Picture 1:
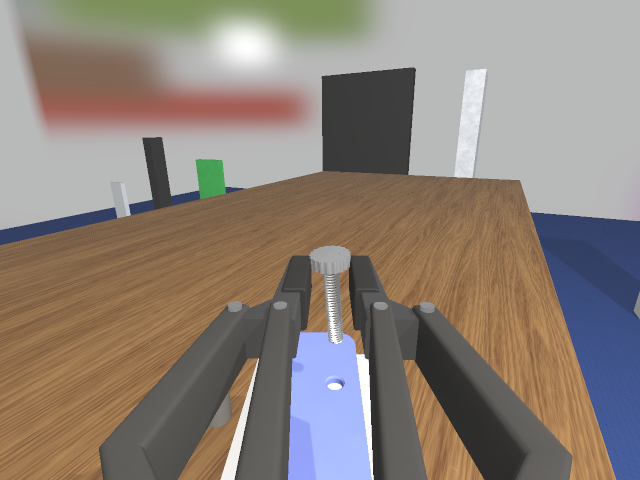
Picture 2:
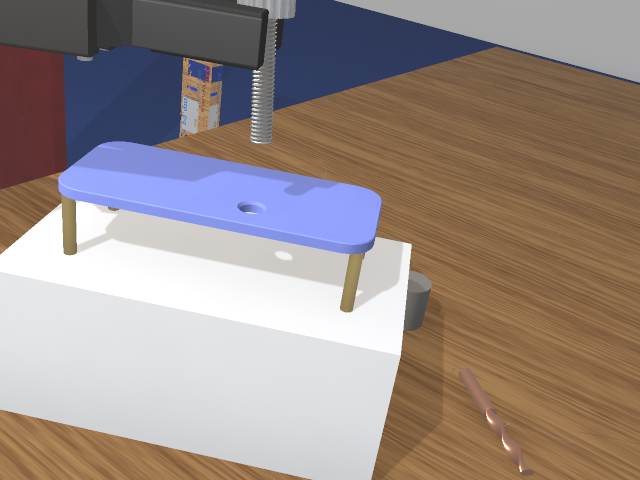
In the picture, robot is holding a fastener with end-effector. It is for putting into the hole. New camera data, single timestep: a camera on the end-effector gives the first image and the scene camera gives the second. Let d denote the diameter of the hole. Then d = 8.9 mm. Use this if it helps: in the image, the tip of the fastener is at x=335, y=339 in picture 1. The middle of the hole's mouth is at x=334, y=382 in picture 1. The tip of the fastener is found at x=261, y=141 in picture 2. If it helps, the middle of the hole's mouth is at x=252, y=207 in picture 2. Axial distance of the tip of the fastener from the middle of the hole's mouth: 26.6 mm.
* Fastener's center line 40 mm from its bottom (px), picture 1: x=331, y=271
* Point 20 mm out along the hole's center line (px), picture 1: x=334, y=351
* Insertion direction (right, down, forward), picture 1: [0.01, 0.95, 0.31]
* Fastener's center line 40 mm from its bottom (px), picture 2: x=265, y=24
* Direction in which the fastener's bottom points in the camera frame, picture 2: [-0.07, 0.91, 0.41]
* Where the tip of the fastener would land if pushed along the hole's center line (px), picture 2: x=254, y=208
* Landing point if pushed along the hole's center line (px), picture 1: x=335, y=381

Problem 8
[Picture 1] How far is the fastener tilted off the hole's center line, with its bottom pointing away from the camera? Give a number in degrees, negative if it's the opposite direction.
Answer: 5

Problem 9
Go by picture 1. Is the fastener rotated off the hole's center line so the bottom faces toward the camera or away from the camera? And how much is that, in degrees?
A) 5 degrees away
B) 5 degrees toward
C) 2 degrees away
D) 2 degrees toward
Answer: A

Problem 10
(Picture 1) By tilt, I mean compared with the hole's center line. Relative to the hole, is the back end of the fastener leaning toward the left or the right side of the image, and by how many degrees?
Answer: Toward the left side, 3 degrees

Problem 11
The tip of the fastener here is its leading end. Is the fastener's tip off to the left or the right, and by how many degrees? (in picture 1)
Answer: The right, 3°

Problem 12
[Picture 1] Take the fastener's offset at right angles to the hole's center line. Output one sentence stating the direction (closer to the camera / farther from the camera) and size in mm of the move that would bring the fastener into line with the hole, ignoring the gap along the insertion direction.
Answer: Move it 0.9 mm closer to the camera.
